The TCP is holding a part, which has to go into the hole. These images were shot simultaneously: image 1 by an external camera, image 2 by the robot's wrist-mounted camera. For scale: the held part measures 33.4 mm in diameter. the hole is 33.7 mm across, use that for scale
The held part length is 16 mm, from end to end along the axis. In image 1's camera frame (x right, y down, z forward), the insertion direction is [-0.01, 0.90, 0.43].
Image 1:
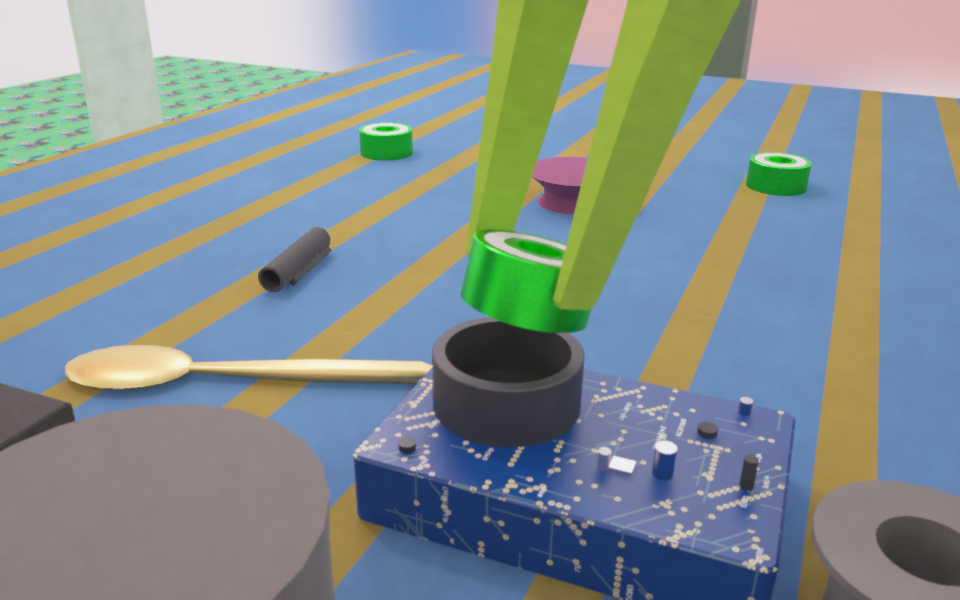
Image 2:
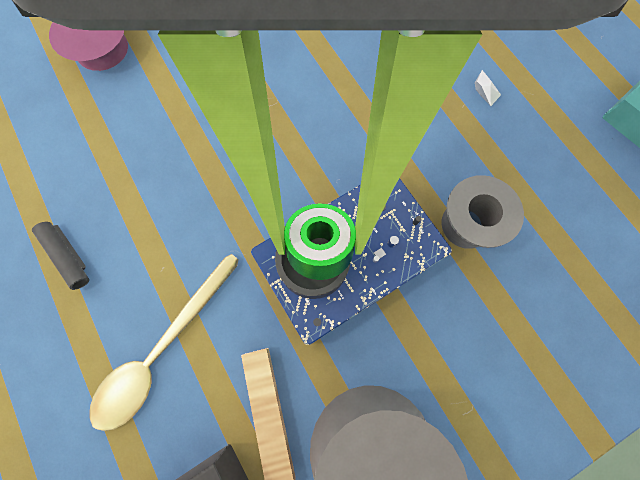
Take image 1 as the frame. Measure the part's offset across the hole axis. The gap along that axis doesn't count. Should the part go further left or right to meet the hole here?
left
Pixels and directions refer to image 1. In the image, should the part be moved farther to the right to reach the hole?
No
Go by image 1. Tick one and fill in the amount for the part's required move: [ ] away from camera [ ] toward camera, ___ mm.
Away from camera, 1.9 mm
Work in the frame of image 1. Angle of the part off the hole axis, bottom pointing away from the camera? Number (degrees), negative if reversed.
-9.5
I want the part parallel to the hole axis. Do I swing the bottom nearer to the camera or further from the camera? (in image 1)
Further
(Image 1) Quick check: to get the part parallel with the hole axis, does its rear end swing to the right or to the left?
Left
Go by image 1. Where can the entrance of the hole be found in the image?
x=508, y=349
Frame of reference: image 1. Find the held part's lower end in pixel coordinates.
x=523, y=307
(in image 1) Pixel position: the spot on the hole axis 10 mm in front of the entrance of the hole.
x=509, y=316
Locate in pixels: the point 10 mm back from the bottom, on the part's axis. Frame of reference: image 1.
x=533, y=270
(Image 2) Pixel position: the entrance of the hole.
x=312, y=257
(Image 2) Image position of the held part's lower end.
x=319, y=249
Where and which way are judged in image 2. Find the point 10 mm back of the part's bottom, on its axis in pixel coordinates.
x=320, y=239
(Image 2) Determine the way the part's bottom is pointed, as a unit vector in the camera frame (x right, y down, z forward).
[0.00, 0.50, 0.87]
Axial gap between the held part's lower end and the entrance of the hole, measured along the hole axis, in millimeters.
13.6 mm
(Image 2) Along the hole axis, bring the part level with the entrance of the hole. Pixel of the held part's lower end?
x=319, y=254
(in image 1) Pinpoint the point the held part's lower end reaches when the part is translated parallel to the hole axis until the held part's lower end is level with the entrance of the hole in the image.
x=522, y=354
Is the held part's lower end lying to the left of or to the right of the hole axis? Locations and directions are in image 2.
Right
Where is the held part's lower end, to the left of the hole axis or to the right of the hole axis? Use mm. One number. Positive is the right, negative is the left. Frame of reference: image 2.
3.8
